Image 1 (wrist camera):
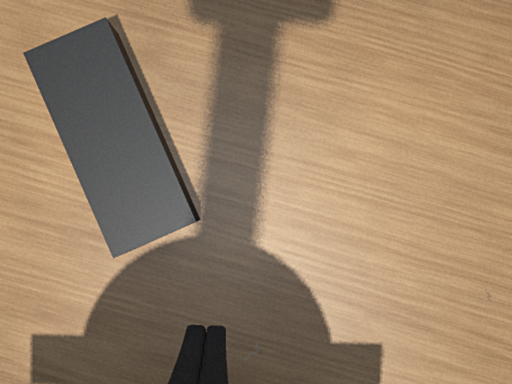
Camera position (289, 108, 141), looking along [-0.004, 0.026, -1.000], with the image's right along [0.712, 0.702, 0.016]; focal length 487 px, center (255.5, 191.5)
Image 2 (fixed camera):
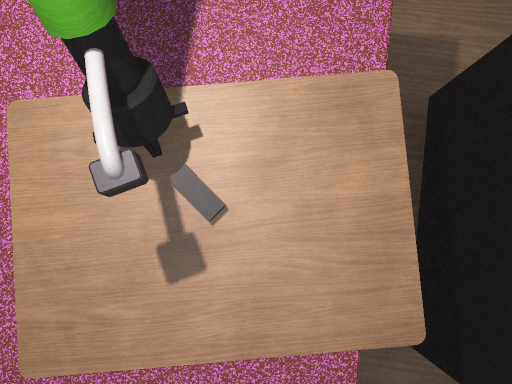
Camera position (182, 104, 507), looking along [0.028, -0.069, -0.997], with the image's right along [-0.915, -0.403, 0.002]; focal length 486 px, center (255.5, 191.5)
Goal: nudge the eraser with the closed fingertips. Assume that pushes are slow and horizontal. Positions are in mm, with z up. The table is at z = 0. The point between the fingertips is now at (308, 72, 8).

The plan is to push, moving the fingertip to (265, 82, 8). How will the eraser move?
It slides, and turns clockwise by about 10° (seen from above).
